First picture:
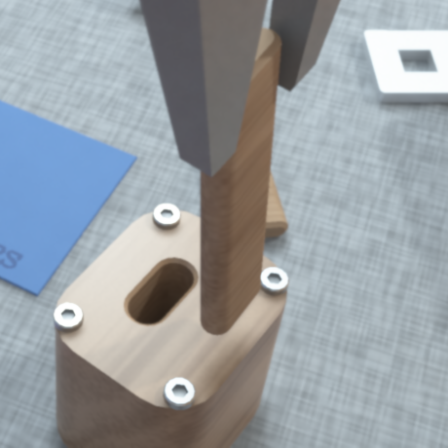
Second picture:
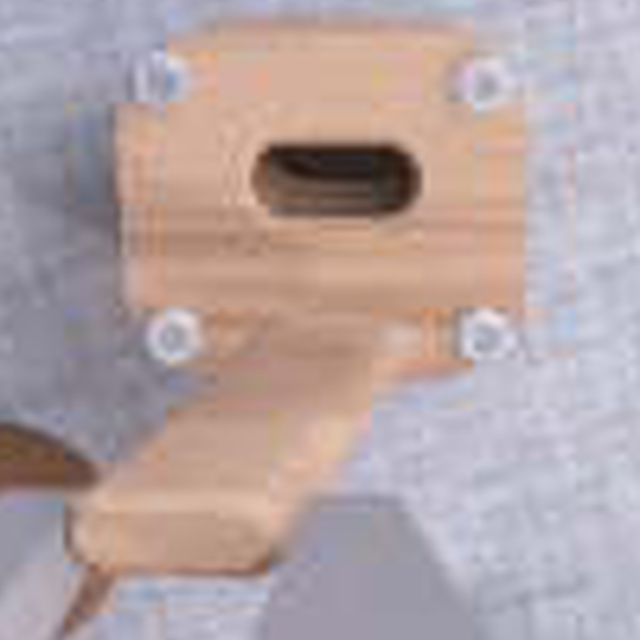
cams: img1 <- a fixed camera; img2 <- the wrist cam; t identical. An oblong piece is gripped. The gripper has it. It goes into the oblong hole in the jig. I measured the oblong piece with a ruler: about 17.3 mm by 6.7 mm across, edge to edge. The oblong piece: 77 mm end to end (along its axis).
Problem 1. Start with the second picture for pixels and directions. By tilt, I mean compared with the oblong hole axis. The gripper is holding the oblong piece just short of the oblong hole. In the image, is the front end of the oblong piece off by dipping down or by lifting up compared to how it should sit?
down
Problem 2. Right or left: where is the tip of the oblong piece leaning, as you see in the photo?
right
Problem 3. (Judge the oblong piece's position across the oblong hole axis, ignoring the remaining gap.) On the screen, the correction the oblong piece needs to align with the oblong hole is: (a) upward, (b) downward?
(a) upward
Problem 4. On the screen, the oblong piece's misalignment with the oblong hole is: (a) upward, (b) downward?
(b) downward
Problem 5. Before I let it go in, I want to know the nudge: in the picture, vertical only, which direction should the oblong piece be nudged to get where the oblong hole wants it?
Up
